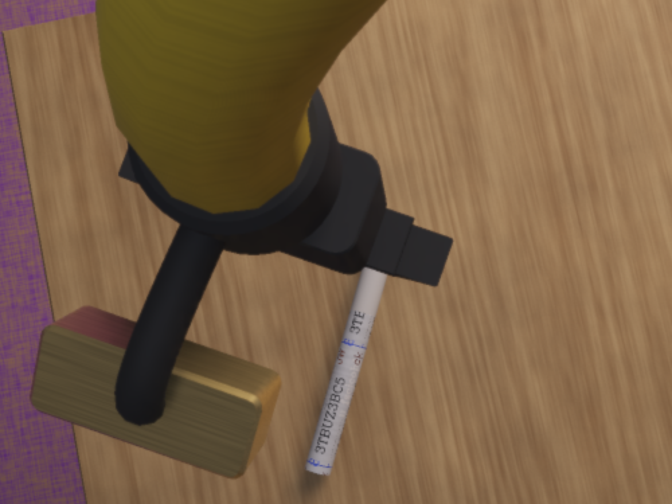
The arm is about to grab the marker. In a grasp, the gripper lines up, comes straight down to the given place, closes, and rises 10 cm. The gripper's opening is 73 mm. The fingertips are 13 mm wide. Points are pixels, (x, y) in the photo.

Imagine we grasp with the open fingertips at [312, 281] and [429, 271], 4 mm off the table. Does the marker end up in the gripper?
Yes.
